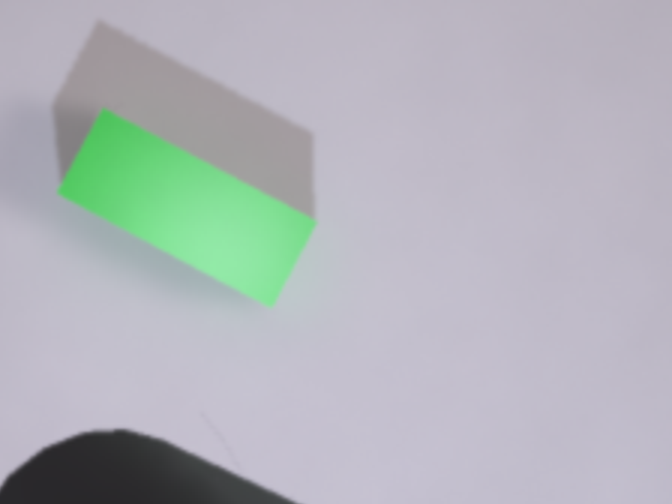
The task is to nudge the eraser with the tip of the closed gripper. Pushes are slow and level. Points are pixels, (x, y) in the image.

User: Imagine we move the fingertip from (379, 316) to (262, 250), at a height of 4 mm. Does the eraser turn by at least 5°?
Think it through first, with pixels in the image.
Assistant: In the image, it goes mostly left.
The center of mass is at (187, 208).
The push's line passes through the center of mass.
Pushing left, through the center of mass, slides it with almost no turn.
Answer: No.
